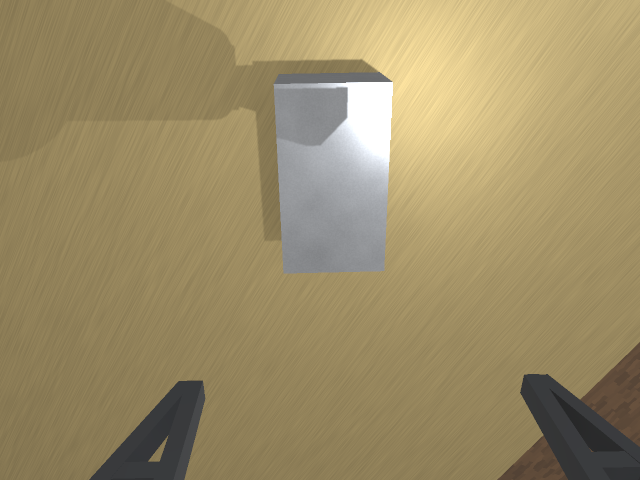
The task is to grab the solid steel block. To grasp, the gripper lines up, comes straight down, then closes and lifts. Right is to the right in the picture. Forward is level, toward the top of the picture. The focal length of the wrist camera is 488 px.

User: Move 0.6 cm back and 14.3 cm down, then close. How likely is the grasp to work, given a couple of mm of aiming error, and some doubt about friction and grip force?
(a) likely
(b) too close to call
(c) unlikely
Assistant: b

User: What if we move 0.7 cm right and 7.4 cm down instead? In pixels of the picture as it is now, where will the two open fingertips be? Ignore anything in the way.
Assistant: (268, 232) and (452, 230)

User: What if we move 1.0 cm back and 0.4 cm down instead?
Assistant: (212, 413) and (506, 407)

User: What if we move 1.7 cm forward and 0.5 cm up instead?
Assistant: (188, 329) and (550, 323)

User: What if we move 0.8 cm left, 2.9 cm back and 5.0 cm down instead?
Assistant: (220, 352) and (417, 348)

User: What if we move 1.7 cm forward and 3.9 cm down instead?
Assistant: (227, 229) and (471, 226)

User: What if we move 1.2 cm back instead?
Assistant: (209, 435) and (512, 429)

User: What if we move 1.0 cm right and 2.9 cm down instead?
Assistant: (267, 307) and (514, 303)
